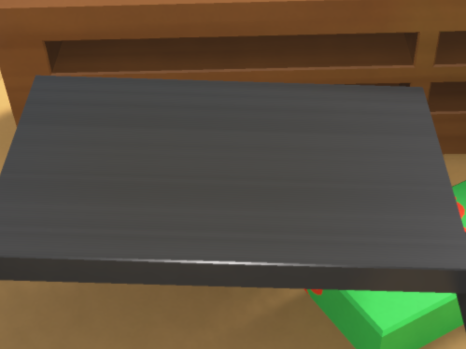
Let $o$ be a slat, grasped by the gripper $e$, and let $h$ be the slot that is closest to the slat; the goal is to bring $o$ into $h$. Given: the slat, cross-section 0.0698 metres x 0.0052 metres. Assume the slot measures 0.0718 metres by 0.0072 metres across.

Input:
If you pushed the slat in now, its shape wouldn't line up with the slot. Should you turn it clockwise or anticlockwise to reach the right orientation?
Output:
Turn it anticlockwise.
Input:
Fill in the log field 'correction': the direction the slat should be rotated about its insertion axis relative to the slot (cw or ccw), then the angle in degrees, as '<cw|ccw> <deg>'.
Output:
ccw 4
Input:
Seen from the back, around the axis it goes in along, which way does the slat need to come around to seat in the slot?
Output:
Counterclockwise
